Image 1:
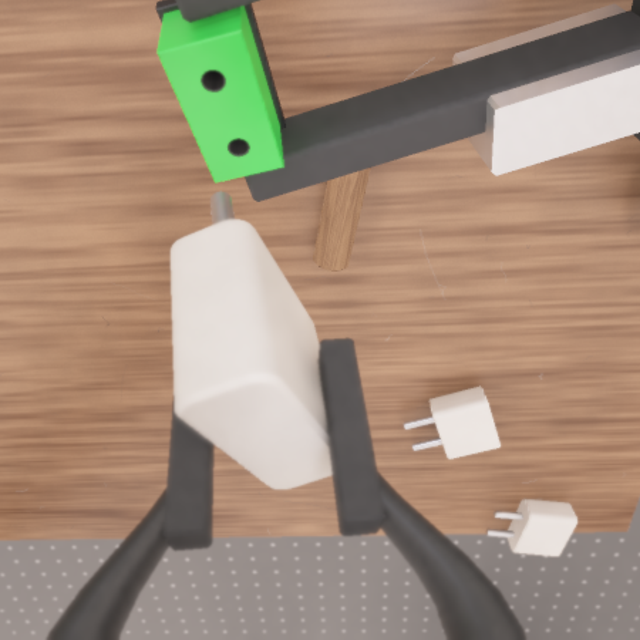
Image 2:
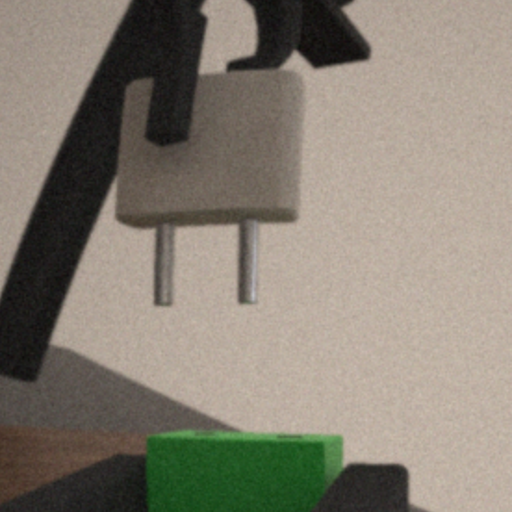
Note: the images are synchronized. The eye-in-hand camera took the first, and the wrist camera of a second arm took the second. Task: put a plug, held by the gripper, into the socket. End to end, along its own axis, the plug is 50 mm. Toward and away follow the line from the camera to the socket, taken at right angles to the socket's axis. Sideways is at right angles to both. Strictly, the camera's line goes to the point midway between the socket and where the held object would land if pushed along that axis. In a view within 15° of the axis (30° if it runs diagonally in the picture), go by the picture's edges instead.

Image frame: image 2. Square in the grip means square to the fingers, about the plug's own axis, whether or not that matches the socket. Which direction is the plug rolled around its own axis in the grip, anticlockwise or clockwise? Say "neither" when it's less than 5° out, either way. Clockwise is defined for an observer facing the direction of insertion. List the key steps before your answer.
Across its tip, its midline runs from (154, 306) to (256, 303)
Square in the fingers, that would run from (164, 306) to (249, 302)
So it's rolled about 21° anticlockwise
Final answer: anticlockwise
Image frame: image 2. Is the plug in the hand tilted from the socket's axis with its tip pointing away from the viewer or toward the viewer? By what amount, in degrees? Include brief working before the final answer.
Tip at (204, 304)
30 mm back along its center line: (209, 168)
If it were straight, that would be at (214, 171)
The difference has a component of 3.8 px toward the viewer
At about 1.48 px/mm, that's 3.8 / 1.48 = 2.6 mm
Its rear end leans asin(2.6 / 30) = 5° that way, so its tip points away from the viewer
Final answer: away, 5°
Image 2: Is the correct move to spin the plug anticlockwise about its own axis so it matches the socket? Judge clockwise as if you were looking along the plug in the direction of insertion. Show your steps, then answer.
Across its tip, its midline runs from (154, 306) to (256, 303)
Matched to the socket, that would run from (157, 306) to (254, 303)
So it's rolled about 7° anticlockwise
Final answer: no
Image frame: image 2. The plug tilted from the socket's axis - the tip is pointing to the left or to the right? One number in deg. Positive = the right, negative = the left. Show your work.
Tip at (204, 304)
30 mm back along its center line: (209, 168)
If it were straight, that would be at (214, 171)
The difference has a component of 5.5 px to the left
At about 4.47 px/mm, that's 5.5 / 4.47 = 1.2 mm
Its rear end leans asin(1.2 / 30) = 2° that way, so its tip points to the right
Final answer: 2
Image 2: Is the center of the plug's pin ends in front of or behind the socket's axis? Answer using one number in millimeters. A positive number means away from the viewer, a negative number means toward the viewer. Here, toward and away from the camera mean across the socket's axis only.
4.1
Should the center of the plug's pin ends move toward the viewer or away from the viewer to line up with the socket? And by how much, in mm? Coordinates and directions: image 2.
toward, 4.1 mm
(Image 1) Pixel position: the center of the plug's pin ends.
(239, 227)
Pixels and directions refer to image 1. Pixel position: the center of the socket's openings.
(226, 116)
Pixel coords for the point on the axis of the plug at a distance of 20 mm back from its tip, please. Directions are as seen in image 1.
(250, 298)
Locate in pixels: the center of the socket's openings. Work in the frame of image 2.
(246, 435)
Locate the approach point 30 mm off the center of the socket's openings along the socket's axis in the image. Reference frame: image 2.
(250, 291)
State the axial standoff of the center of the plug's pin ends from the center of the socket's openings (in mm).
27.5 mm
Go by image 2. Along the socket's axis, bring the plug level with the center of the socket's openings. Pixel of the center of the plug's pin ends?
(201, 434)
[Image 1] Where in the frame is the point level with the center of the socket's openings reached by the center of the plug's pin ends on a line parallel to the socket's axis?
(238, 151)
